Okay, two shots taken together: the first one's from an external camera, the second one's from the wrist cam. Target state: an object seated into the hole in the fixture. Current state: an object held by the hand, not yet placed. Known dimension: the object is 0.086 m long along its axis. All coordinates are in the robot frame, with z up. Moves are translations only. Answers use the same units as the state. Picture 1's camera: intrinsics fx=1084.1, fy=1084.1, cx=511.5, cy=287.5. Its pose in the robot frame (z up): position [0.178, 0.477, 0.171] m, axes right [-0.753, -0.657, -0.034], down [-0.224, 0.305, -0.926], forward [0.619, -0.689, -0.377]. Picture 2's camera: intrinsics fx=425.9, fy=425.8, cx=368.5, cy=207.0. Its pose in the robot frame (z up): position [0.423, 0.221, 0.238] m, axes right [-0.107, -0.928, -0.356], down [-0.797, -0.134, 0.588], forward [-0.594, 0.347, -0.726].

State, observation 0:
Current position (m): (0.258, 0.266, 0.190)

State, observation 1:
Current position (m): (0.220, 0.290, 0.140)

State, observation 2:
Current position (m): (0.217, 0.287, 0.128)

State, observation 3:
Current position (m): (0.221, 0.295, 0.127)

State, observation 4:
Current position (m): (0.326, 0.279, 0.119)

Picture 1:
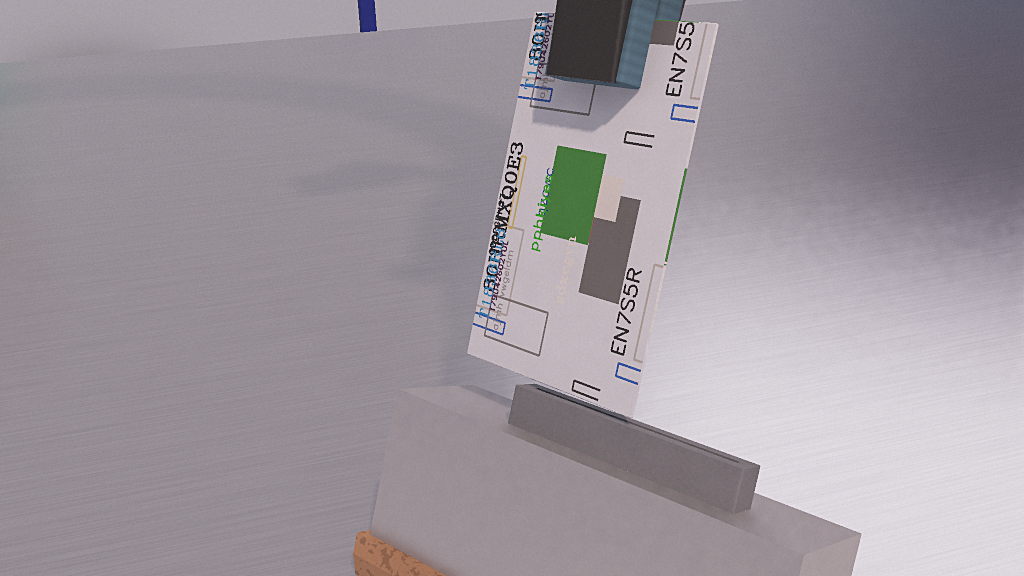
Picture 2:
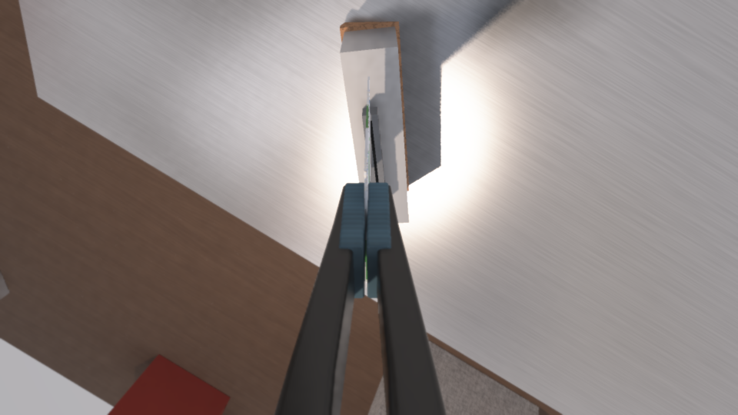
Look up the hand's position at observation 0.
(0.258, 0.266, 0.190)
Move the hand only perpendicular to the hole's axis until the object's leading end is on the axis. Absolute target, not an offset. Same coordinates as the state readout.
(0.301, 0.278, 0.119)
